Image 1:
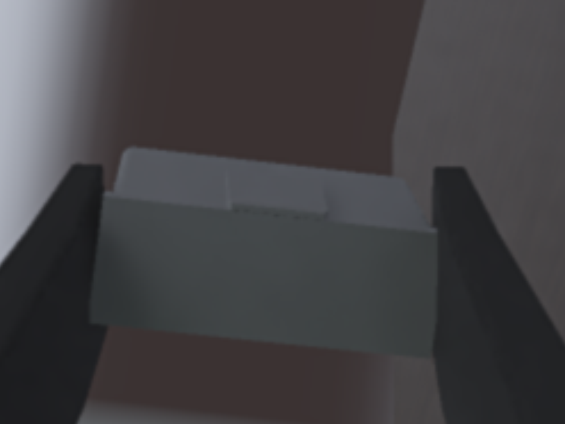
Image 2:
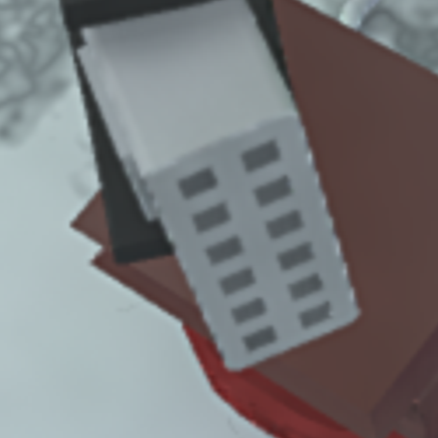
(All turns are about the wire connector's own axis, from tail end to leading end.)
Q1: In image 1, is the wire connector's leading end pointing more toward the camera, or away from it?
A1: Away
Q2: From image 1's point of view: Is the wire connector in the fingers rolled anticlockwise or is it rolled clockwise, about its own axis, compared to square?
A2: Clockwise
